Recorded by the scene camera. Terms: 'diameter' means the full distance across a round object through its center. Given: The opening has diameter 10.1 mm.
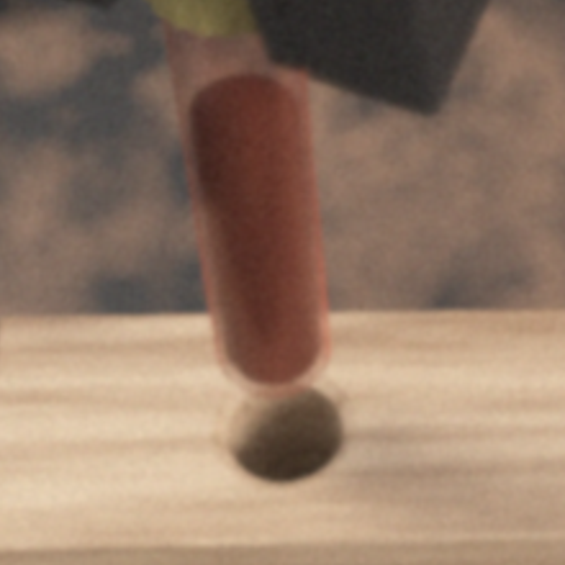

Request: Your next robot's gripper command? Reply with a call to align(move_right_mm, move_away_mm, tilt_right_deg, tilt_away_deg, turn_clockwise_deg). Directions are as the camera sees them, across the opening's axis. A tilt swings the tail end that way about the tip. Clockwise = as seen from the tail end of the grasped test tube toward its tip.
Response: align(-0.7, -0.2, -4, -5, 0)
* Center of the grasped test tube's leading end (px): (274, 357)
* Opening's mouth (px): (283, 426)
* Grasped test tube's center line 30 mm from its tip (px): (242, 101)
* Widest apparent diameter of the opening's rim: 119 px
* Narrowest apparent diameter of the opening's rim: 99 px
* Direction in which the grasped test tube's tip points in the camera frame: [-0.10, 0.54, 0.84]
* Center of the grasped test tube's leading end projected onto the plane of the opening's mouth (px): (291, 422)
